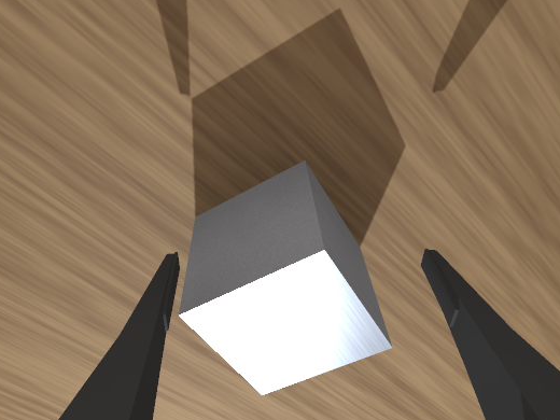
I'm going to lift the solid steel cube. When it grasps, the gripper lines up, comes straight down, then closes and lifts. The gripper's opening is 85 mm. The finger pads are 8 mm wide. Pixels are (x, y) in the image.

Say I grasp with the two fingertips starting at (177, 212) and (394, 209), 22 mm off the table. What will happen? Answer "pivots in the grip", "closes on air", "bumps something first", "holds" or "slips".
slips
